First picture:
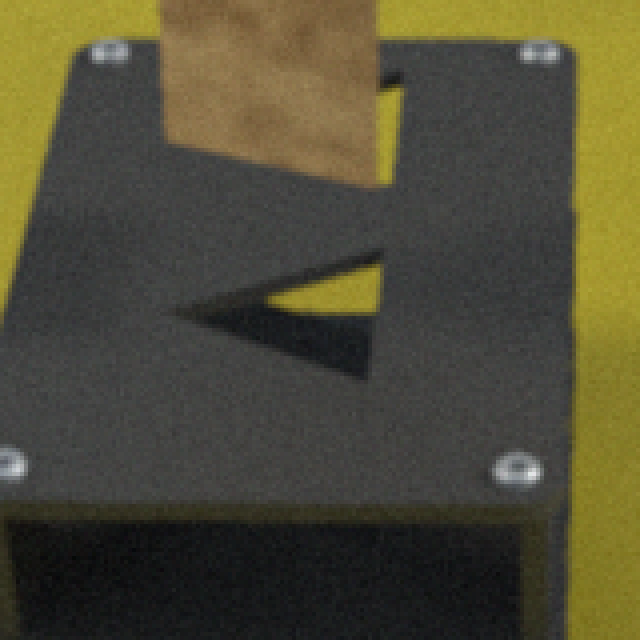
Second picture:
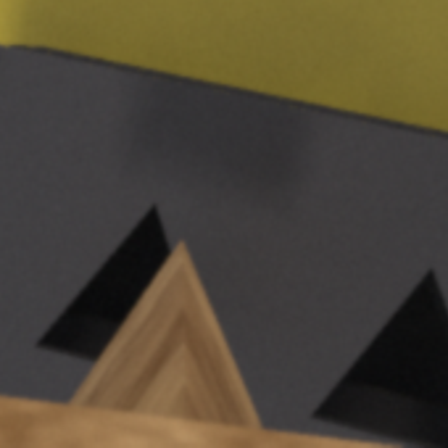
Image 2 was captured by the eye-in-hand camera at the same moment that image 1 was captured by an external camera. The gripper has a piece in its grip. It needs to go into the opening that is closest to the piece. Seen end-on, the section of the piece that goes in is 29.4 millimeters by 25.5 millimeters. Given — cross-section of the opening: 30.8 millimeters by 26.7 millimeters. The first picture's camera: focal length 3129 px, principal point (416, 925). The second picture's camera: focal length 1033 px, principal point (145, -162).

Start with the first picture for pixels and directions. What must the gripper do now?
Tilt the piece's back end 5° toward the viewer, pivoting on its tip. Roll it 5° clockwise, as seen from its back end. Move the piece 1.4 mm to the left and 8.0 mm toward the viewer. Then guide it straight in.
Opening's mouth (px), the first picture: (304, 312)
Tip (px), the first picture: (305, 138)
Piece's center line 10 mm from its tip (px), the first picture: (303, 59)
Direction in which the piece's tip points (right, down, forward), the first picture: [0.00, 0.79, 0.62]
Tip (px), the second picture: (170, 361)
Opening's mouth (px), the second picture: (134, 312)
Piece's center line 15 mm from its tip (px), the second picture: (169, 398)
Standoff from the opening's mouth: 19.5 mm
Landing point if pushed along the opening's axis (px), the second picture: (181, 328)
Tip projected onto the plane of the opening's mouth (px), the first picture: (313, 277)
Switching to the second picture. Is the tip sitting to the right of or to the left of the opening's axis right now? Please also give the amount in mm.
Right, 7.8 mm
